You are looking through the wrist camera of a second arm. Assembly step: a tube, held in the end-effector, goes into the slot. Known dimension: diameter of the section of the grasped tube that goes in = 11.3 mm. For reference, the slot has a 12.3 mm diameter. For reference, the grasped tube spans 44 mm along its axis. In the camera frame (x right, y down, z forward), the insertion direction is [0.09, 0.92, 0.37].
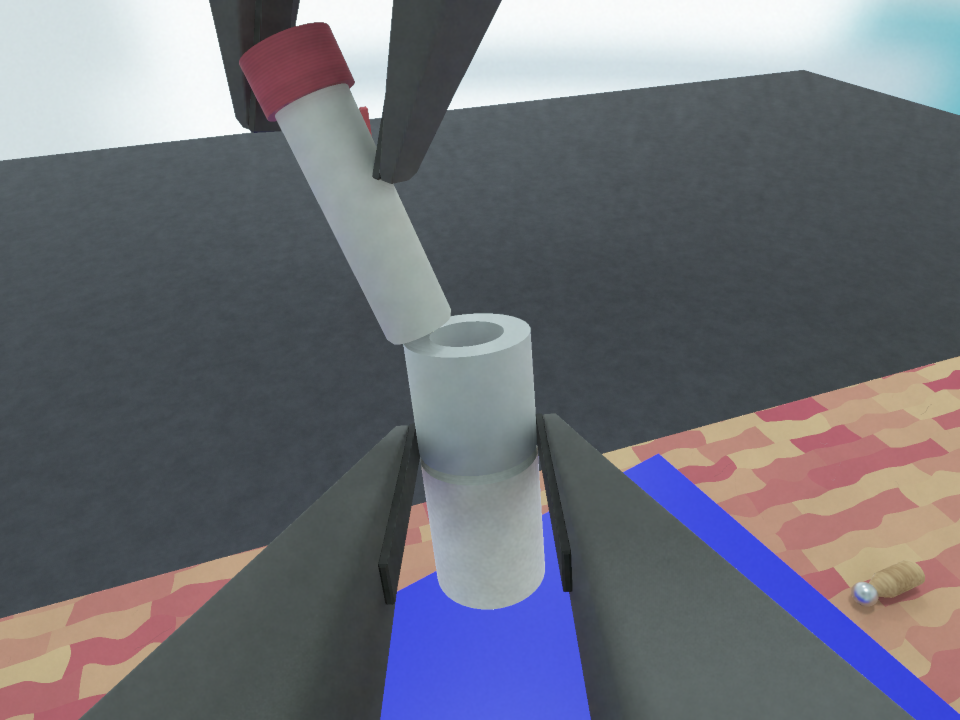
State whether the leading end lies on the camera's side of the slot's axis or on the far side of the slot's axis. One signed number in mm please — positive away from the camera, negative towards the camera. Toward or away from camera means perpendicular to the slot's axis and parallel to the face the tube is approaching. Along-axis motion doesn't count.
-1
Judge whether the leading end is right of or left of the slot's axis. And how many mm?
7 mm left
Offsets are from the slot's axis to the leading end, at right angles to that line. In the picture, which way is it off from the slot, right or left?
left
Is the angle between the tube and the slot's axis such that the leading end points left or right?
Right
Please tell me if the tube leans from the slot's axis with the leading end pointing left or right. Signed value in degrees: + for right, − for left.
18
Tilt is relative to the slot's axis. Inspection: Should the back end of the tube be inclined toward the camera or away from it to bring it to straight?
The back end should be inclined 4° toward the camera.
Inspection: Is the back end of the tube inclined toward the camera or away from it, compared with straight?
The back end is inclined 4° away from the camera.
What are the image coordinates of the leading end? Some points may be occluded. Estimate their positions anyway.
(421, 329)
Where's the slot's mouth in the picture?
(466, 333)
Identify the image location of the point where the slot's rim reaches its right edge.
(503, 329)
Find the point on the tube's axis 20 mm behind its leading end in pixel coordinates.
(365, 212)
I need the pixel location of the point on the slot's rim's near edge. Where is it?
(469, 346)
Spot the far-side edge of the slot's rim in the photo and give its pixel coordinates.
(464, 321)
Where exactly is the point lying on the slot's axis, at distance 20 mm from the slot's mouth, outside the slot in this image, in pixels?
(453, 208)
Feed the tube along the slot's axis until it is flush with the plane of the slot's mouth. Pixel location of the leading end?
(422, 339)
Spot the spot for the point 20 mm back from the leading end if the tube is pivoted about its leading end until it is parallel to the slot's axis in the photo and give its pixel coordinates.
(404, 202)
